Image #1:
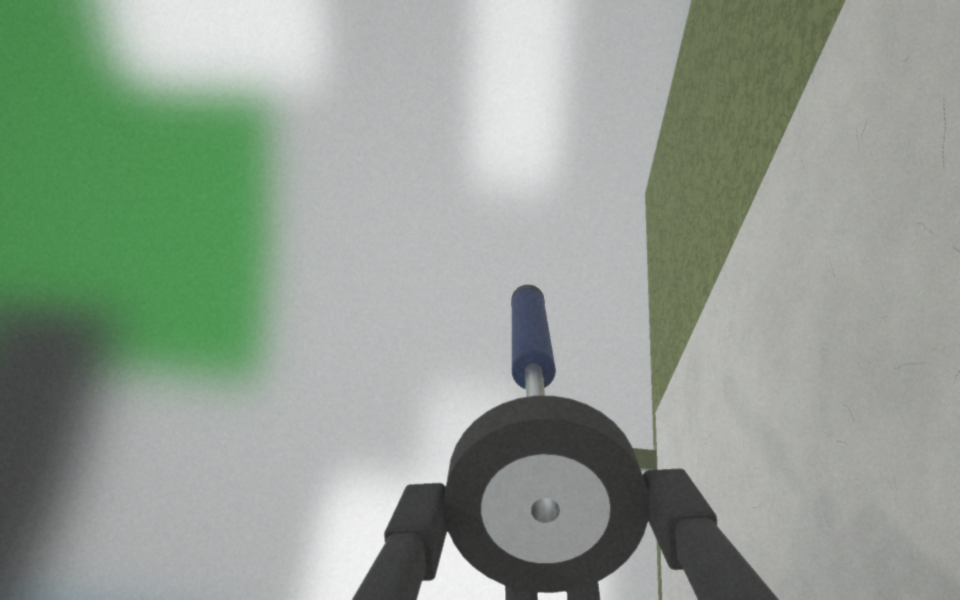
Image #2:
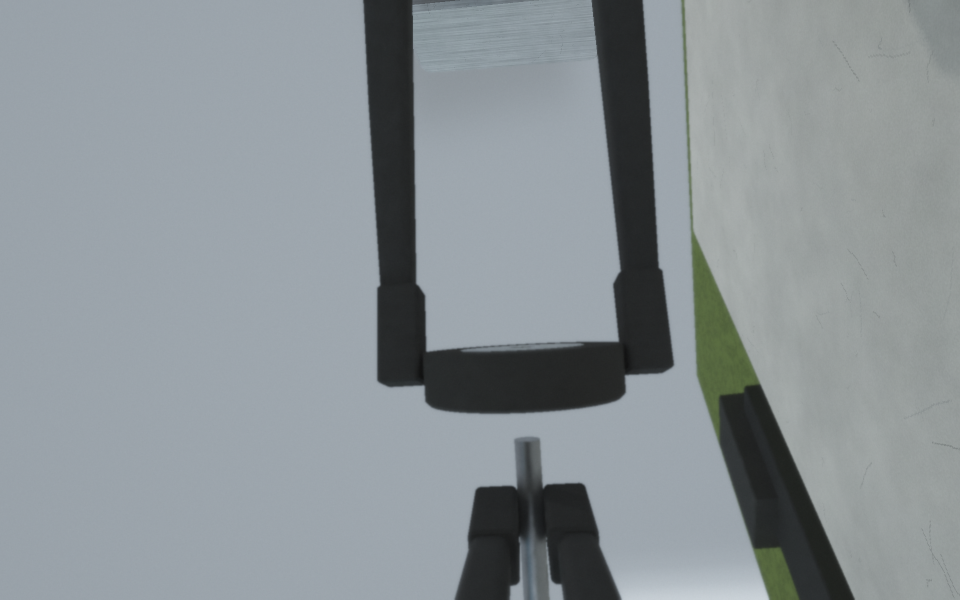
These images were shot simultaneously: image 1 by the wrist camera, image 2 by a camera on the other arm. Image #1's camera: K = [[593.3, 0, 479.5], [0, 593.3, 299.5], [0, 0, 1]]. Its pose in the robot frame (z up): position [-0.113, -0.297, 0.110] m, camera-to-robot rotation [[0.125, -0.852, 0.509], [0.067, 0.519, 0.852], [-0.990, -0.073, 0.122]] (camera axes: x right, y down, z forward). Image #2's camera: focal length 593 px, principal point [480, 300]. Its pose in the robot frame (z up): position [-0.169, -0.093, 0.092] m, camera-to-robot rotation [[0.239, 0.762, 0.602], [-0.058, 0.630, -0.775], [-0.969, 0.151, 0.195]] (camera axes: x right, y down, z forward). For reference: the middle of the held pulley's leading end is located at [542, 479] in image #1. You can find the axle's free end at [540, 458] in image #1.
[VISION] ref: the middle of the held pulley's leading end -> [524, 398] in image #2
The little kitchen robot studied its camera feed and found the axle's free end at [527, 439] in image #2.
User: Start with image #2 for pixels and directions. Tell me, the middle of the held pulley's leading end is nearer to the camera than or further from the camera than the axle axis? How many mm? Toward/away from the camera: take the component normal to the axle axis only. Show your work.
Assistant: Image #2: leading end at [524, 398], axle at [527, 439]
Image #1: leading end at [542, 479], axle at [540, 458]
Let g be the gap along the axis, d the offset away from image #2's camera, and s the offset to the right in image #2
s ≈ 0.0 mm
In image #2 it looks 7.7 mm out along the axis: 0.98 g + 0.19 d = 7.7
In image #1 it looks 4.2 mm out along the axis: 0.54 g - 0.84 d = 4.2
Solving: g = 7.8 mm, d = 0.0 mm
Final answer: 0.0 mm

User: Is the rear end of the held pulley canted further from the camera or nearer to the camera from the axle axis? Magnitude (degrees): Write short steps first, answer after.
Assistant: If it were straight, the held pulley would be seen about 83° from end-on
It's seen about 83° from end-on
Its rear end leans 83 - 83 = 0°
Final answer: 0°

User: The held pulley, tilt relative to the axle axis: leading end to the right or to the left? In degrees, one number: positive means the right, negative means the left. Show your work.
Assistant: Leading end at [524, 398]
10 mm back along its center line: [521, 348]
If it were straight, that would be at [521, 348]
The difference has a component of 0.1 px to the right
At about 5.05 px/mm, that's 0.1 / 5.05 = 0.0 mm
Its rear end leans asin(0.0 / 10) = 0° that way
Final answer: 0
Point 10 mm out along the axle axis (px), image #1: [543, 485]
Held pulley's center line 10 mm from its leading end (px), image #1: [545, 509]
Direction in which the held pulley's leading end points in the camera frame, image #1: [0.05, -0.30, 0.95]
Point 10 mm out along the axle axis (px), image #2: [523, 388]
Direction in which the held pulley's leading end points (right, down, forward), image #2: [0.05, 1.00, -0.04]
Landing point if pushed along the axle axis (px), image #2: [527, 439]
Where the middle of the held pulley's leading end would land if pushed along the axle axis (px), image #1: [540, 458]
